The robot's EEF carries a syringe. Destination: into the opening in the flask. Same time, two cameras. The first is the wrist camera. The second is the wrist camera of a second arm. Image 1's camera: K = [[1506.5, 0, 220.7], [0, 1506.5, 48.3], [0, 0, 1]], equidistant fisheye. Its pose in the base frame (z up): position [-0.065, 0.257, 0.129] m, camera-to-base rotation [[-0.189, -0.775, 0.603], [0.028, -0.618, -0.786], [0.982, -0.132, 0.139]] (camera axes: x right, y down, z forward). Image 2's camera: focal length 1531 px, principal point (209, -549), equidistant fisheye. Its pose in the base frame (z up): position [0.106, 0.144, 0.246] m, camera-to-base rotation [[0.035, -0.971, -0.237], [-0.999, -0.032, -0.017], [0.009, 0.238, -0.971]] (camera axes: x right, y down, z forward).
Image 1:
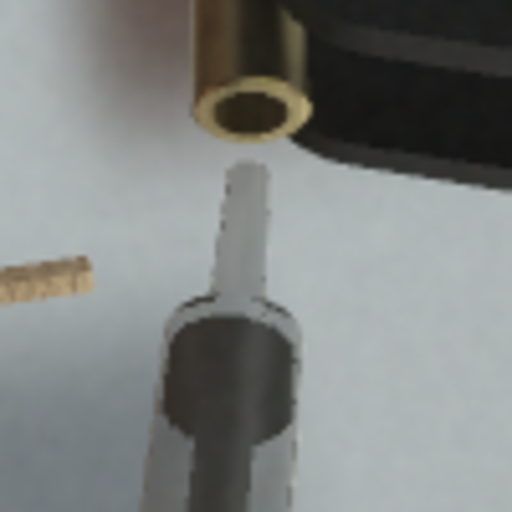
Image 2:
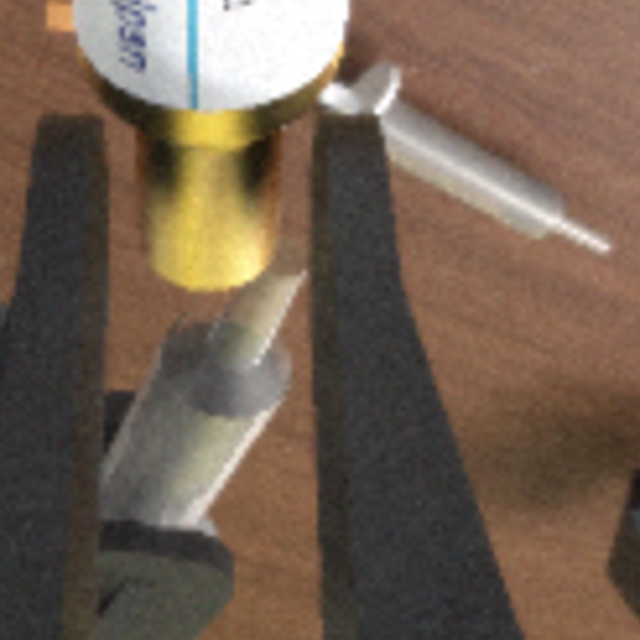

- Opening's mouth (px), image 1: (250, 113)
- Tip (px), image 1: (249, 175)
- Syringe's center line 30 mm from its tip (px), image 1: (225, 426)
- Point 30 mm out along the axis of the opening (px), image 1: (253, 405)
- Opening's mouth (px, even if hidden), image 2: (209, 237)
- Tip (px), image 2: (284, 258)
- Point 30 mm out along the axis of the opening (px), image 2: (209, 410)
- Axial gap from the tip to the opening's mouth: 3 mm
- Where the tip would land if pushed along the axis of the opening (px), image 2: (286, 237)
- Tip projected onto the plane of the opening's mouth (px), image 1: (248, 148)
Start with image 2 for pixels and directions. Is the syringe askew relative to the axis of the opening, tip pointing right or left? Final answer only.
Right
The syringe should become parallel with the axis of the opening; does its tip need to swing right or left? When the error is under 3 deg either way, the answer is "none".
Left
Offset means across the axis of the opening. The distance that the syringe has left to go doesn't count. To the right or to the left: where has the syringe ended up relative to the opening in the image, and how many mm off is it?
To the right, 6 mm
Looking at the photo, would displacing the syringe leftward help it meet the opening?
Yes
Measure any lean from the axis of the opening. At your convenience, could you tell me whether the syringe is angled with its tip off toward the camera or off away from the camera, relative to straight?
Toward
